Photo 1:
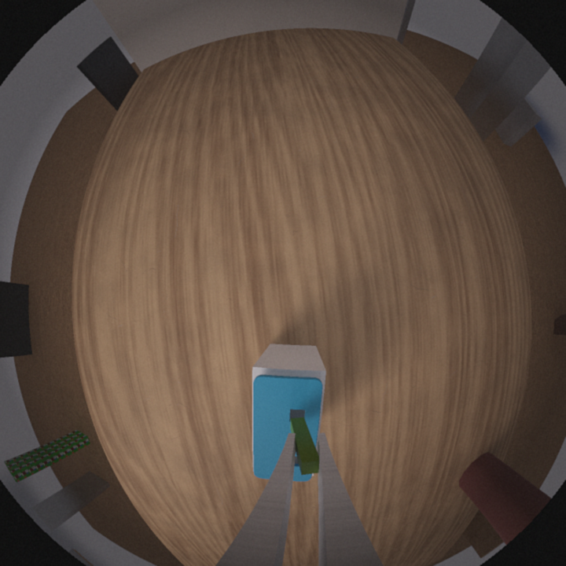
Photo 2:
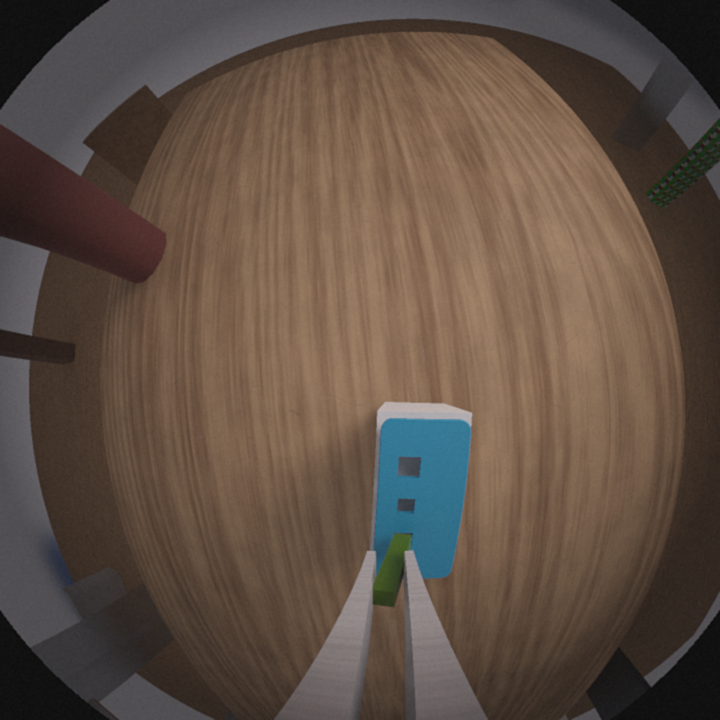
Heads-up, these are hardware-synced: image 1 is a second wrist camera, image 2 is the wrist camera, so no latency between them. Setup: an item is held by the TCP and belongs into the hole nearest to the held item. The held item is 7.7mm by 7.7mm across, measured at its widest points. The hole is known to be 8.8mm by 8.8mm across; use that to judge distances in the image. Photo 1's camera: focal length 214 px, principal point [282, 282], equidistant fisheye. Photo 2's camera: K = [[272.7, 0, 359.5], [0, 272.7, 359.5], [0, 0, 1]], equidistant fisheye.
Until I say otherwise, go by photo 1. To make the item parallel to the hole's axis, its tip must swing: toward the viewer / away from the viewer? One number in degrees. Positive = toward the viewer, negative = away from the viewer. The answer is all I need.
0.3

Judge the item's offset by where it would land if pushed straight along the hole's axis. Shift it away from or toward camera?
Toward

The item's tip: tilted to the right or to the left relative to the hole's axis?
Left

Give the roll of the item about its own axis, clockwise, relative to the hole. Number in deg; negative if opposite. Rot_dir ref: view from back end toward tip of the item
-3.7
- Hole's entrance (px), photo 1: [297, 415]
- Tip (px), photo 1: [297, 423]
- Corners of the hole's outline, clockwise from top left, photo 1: [290, 409], [305, 409], [304, 422], [289, 421]
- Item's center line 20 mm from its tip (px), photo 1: [303, 442]
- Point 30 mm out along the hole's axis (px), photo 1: [296, 445]
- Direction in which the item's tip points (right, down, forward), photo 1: [-0.08, 0.11, 0.99]
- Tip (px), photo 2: [402, 541]
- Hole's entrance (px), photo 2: [402, 540]
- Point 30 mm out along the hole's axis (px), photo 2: [402, 579]
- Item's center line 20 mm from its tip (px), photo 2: [394, 566]
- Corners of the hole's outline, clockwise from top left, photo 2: [393, 532], [412, 533], [411, 548], [392, 547]
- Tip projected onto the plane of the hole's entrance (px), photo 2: [402, 536]
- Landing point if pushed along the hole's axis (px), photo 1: [297, 419]

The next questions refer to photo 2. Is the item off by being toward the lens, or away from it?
Toward the lens, 2.6 mm.

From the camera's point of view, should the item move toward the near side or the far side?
Toward the far side.
